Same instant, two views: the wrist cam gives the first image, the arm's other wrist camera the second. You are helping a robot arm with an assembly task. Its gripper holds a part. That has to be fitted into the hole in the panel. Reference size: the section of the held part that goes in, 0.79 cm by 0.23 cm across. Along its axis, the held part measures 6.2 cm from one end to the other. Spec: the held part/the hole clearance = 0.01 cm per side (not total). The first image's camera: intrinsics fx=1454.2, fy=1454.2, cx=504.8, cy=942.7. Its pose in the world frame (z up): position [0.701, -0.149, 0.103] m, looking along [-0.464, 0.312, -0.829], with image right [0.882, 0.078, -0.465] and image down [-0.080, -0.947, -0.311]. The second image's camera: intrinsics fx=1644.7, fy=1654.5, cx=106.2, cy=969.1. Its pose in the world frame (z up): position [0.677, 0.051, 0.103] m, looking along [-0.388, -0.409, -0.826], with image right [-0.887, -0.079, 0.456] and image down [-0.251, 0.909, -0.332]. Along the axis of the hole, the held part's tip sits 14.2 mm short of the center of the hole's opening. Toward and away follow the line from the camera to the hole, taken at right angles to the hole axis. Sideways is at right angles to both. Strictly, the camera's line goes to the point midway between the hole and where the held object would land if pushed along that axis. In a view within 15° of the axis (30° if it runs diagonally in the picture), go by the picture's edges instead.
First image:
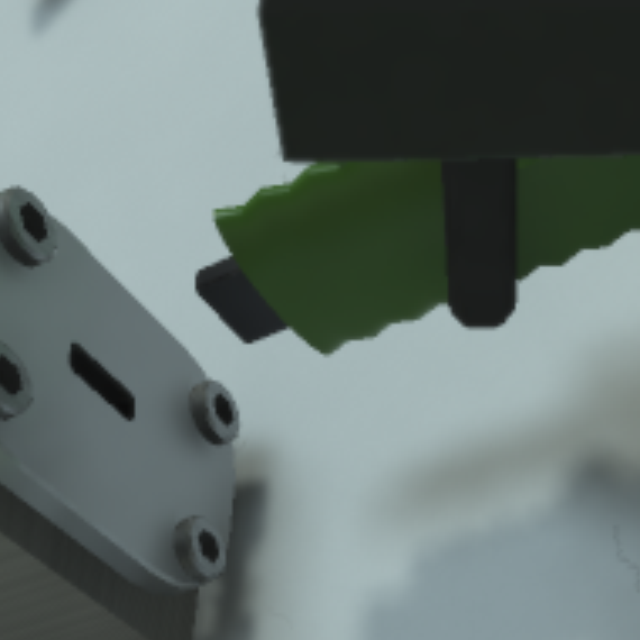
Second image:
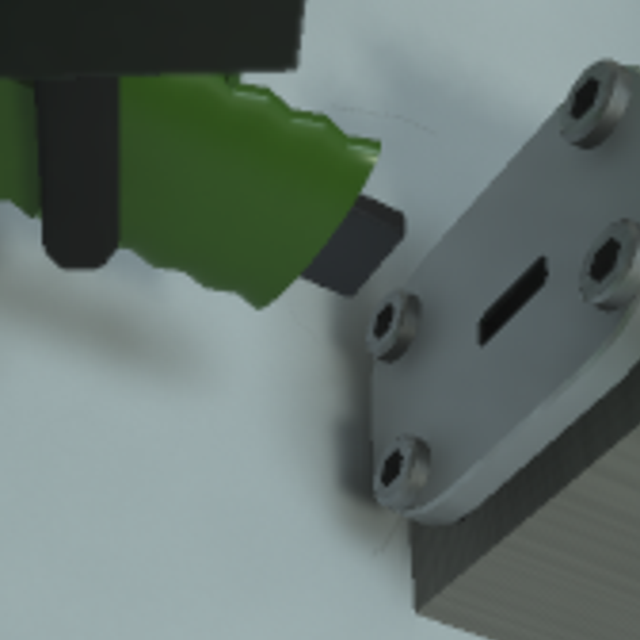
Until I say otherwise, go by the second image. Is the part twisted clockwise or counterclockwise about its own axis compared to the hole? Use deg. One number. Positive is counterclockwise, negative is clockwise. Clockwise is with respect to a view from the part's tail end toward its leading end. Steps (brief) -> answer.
Across its leading end, its midline runs from (349, 290) to (407, 222)
Matched to the hole, that would run from (349, 290) to (407, 222)
So it's rolled about 0°
Answer: 0

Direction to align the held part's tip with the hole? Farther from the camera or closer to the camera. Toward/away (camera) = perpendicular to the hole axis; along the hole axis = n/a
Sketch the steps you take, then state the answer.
The second image: leading end at (377, 257), hole at (511, 302)
The first image: leading end at (221, 309), hole at (103, 382)
Let g be the gap along the axis, d the offset away from the second image's camera, and s the offset downward in the second image
s ≈ 1.1 mm
In the second image it looks 11.2 mm out along the axis: 0.86 g + 0.5 d = 11.2
In the first image it looks -1.9 mm across the axis (down is positive): 0.98 d + 0.22 s = -1.9
Solving: g = 14.3 mm, d = -2.2 mm
Answer: farther

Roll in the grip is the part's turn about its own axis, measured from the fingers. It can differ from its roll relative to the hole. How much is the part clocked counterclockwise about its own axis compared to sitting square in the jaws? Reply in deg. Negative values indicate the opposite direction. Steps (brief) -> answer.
Across its leading end, its midline runs from (349, 290) to (407, 222)
Square in the fingers, that would run from (349, 290) to (407, 222)
So it's rolled about 0°
Answer: 0
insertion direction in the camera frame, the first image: [-0.89, 0.14, 0.44]
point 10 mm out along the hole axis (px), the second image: (414, 257)
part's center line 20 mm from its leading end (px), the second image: (157, 160)
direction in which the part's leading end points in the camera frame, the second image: [0.89, 0.18, 0.42]
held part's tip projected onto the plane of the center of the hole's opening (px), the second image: (517, 320)
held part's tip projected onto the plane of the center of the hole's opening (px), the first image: (102, 359)
